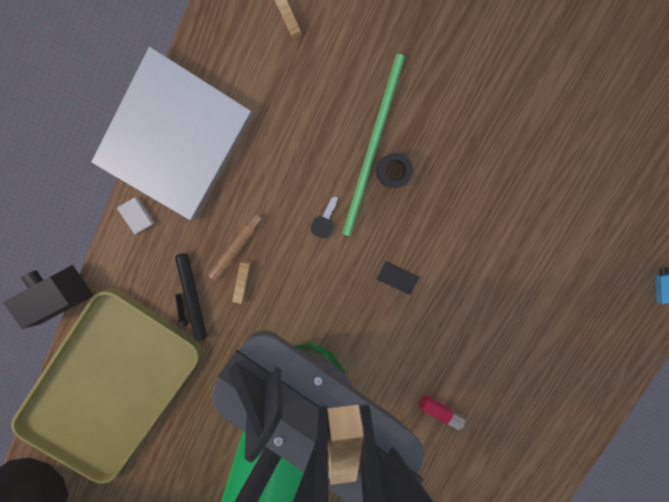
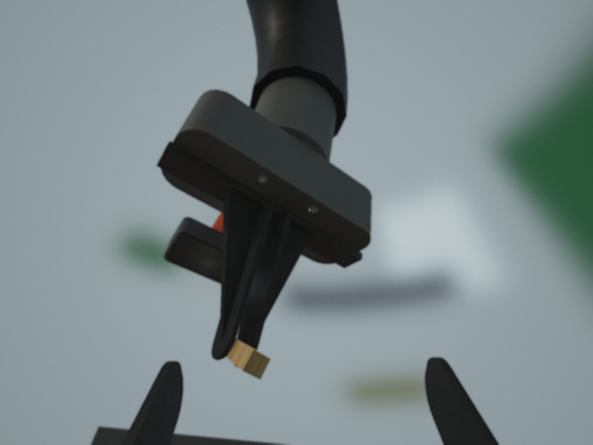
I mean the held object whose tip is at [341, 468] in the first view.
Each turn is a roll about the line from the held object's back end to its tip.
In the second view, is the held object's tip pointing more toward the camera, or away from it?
Toward
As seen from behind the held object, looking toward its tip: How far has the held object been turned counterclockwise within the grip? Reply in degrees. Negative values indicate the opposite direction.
+7
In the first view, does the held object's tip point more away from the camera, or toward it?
Away
